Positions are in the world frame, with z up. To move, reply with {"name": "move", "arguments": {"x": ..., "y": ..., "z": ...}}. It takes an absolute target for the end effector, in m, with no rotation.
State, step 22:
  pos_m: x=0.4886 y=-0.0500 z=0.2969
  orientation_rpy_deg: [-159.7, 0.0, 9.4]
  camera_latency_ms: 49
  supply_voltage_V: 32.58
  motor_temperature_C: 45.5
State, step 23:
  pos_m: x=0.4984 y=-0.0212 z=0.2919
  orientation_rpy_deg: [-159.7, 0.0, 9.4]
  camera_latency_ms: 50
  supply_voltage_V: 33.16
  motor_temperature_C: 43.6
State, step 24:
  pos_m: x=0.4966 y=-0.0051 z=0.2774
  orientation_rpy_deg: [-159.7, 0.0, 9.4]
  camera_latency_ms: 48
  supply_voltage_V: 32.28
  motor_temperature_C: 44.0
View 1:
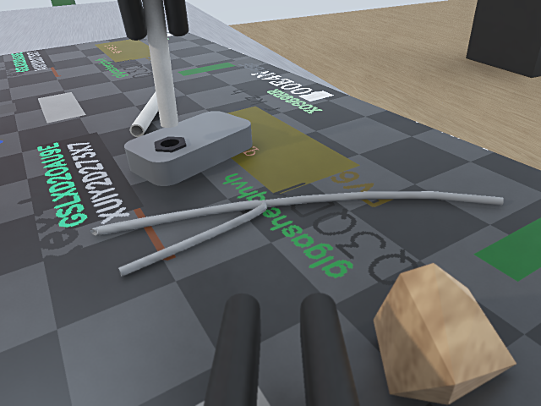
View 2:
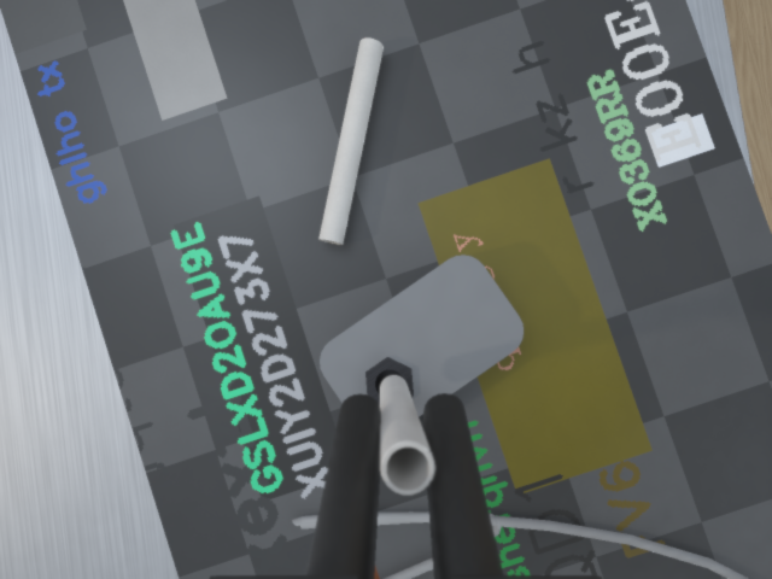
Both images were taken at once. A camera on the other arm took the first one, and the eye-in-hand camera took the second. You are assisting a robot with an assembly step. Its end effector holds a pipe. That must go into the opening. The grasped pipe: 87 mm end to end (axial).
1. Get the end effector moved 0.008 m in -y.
{"name": "move", "arguments": {"x": 0.4966, "y": -0.0131, "z": 0.2774}}
